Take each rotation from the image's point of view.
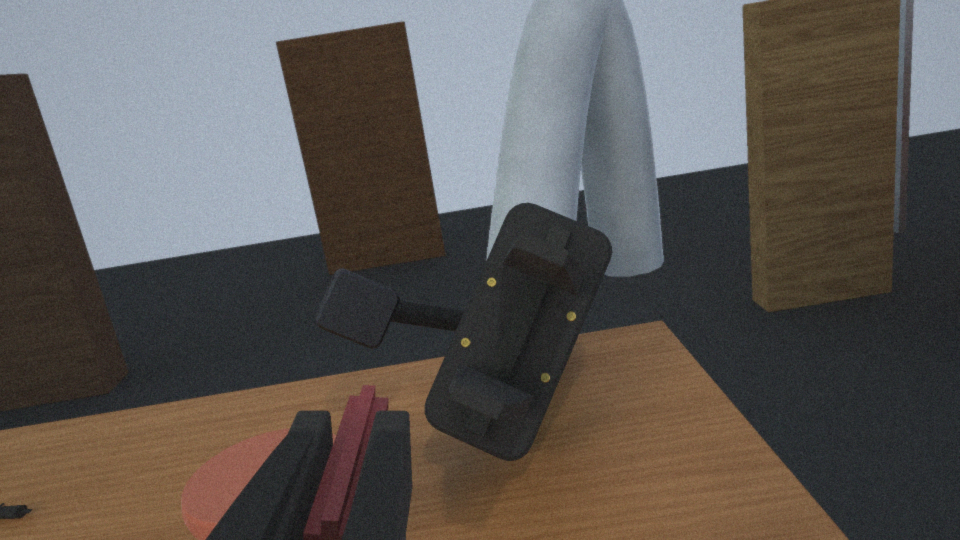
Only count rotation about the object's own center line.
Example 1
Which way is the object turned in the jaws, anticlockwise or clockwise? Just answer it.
Clockwise
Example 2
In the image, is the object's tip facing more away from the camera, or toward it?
Away
